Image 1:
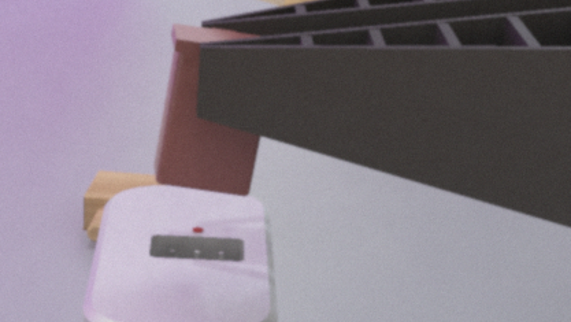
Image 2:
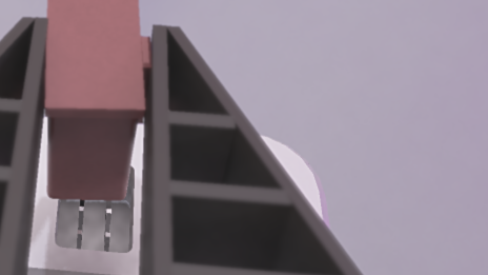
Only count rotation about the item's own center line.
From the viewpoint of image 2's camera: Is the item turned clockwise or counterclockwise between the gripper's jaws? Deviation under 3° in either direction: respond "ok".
counterclockwise
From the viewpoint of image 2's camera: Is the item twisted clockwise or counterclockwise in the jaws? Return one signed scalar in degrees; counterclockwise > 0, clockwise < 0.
4
